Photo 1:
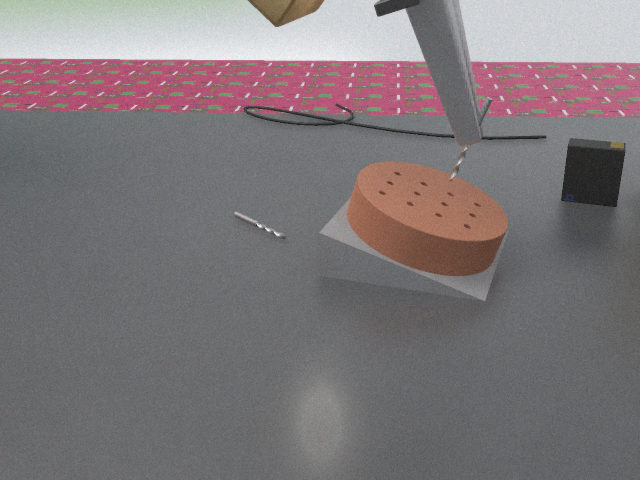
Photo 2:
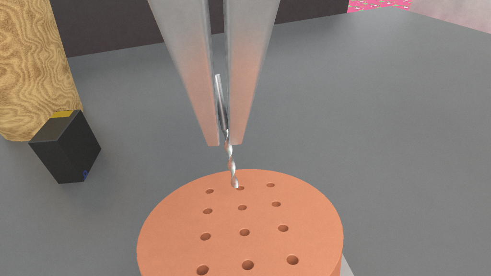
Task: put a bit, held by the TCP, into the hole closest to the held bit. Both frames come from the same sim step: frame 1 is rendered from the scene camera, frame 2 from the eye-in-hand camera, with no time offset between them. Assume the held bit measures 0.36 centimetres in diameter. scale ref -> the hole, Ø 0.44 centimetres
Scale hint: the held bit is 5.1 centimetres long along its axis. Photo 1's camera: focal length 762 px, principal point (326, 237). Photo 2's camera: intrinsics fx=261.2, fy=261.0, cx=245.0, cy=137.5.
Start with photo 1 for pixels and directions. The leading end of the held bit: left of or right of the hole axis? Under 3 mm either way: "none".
none
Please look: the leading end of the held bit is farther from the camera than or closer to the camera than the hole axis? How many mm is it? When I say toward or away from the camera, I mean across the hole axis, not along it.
farther, 2.5 mm
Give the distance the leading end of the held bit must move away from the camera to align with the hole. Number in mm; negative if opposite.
-2.5
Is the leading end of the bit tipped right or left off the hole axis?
left
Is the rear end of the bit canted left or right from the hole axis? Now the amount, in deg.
right, 4°
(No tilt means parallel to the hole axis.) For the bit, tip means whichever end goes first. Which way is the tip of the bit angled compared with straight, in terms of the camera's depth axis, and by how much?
Toward the camera, 3°
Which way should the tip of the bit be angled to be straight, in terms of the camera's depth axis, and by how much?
Away from the camera, 3°
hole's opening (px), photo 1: (445, 204)
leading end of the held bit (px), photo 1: (450, 180)
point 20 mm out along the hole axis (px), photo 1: (456, 173)
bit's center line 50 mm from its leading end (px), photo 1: (488, 100)
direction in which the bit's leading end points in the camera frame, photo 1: [-0.34, 0.83, 0.44]
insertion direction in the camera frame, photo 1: [-0.25, 0.84, 0.48]
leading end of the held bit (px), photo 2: (235, 186)
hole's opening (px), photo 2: (242, 207)
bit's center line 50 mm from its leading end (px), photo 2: (216, 77)
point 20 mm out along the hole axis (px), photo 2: (238, 171)
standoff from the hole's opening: 13.4 mm
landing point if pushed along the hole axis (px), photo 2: (237, 210)
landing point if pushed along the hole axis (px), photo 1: (442, 201)
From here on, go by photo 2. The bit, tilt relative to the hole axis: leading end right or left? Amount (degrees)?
right, 4°
